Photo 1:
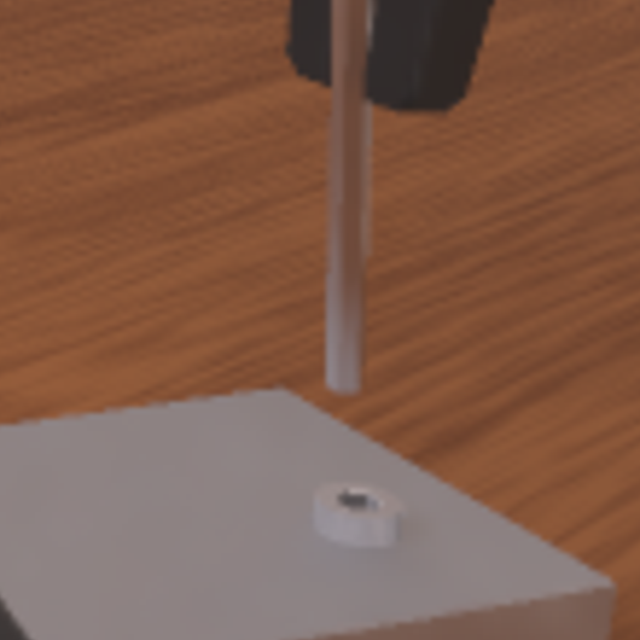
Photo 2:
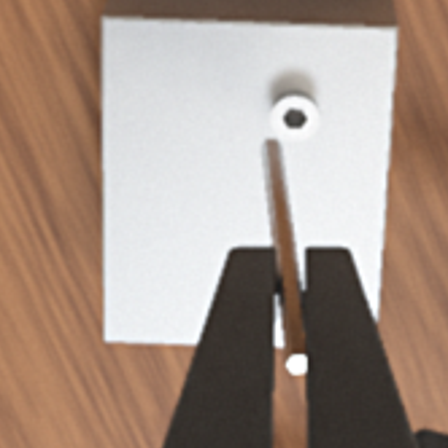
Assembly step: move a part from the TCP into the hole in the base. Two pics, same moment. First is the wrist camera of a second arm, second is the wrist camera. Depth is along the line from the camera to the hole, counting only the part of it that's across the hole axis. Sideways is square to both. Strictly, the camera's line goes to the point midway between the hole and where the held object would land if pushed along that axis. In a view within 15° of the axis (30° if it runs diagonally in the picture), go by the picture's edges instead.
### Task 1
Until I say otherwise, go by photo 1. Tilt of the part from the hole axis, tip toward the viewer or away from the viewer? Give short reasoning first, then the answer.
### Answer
If it were straight, the part would be seen about 69° from end-on
It's seen about 58° from end-on
Its tail end leans 69 - 58 = 11° toward the viewer, so its tip points away from the viewer
Answer: away
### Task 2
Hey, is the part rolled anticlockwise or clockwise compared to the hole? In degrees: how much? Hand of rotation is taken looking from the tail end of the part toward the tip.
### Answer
Unclear from this view: probably between 16° clockwise and 15° anticlockwise. A closer look or another angle would help.
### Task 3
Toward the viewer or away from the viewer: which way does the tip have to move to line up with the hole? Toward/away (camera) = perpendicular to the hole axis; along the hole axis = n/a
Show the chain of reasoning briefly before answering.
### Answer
Photo 1: tip at (344, 385), hole at (359, 500)
Photo 2: tip at (271, 144), hole at (294, 119)
Let g be the gap along the axis, d the offset away from photo 1's camera, and s the offset to the right in photo 1
s ≈ -2.2 mm
In photo 1 it looks 9.7 mm out along the axis: 0.92 g + 0.39 d = 9.7
In photo 2 it looks 3.8 mm out along the axis: 0.42 g - 0.61 d - 0.67 s = 3.8
Solving: g = 9.4 mm, d = 2.7 mm
Answer: toward
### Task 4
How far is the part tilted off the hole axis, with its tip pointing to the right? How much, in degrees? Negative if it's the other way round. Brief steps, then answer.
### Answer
Tip at (344, 385)
30 mm back along its center line: (351, 74)
If it were straight, that would be at (382, 54)
The difference has a component of 27.2 px to the left
At about 12.75 px/mm, that's 27.2 / 12.75 = 2.1 mm
Its tail end leans asin(2.1 / 30) = 4° that way, so its tip points to the right
Answer: +4
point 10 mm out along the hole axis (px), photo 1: (371, 393)
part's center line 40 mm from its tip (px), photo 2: (296, 340)
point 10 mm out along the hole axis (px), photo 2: (295, 147)
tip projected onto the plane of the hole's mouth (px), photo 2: (272, 118)
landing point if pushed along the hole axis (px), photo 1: (333, 484)
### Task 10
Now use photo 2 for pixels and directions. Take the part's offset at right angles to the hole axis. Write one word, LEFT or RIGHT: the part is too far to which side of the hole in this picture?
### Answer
LEFT
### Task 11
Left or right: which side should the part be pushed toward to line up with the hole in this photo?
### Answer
right
